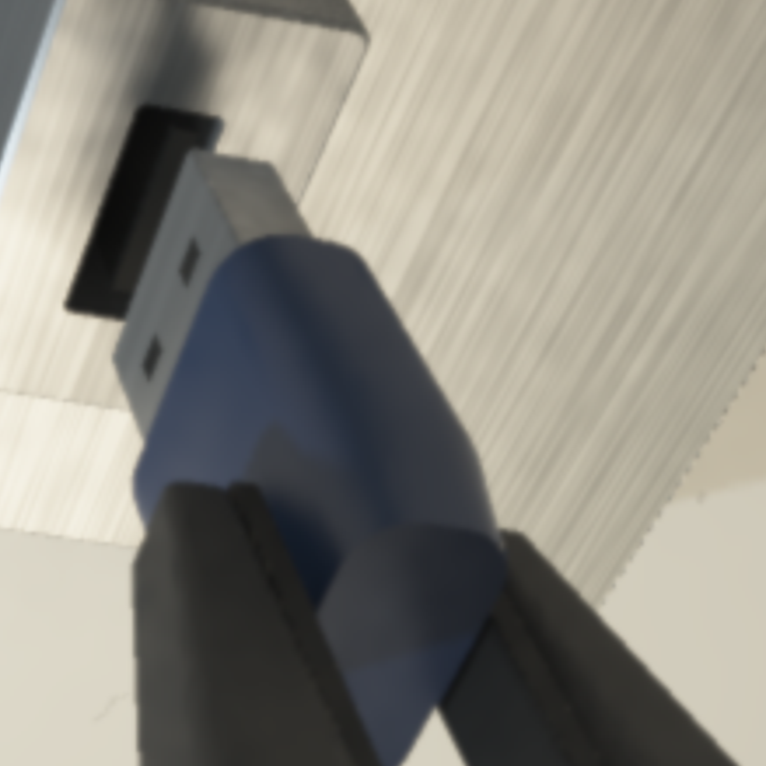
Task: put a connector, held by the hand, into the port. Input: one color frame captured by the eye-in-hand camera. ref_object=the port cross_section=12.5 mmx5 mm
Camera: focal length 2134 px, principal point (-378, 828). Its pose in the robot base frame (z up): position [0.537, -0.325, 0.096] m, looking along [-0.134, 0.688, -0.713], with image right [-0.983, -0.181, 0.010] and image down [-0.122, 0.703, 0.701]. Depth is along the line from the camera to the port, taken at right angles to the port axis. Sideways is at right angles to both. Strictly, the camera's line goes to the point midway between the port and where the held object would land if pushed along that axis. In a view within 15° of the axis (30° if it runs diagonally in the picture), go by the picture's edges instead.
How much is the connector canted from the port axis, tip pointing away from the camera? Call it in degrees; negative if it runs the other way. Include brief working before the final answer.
If it were straight, the connector would be seen about 33° from end-on
It's seen about 31° from end-on
Its back end leans 33 - 31 = 2° toward the camera, so its tip points away from the camera
So: 2
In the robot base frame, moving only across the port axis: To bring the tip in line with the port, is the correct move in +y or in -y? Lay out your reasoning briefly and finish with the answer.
Move right ≈ -1.4 mm, along [-0.79, -0.62, 0.00]
Move away from the camera ≈ 0.4 mm, along [-0.62, 0.79, 0.00]
y: -1.4 × -0.62 + 0.4 × 0.79 = 1.2 mm
So: +y
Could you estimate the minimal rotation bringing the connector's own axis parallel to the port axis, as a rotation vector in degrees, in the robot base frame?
[-3, 0, 0]
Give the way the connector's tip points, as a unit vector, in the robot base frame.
[0.00, 0.04, -1.00]
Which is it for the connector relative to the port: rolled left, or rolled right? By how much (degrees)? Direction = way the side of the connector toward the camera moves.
0°
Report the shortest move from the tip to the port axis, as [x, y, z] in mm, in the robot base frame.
[0.9, 1.2, 0.0]
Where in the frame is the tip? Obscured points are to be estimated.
(188, 263)
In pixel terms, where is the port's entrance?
(141, 218)
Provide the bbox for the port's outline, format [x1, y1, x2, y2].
[59, 101, 228, 325]
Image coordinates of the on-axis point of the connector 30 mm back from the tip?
(349, 610)
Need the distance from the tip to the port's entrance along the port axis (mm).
6.5 mm
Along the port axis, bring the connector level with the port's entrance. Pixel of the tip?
(164, 201)
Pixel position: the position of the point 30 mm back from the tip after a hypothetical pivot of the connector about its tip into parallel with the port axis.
(334, 635)
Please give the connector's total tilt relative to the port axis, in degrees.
3°
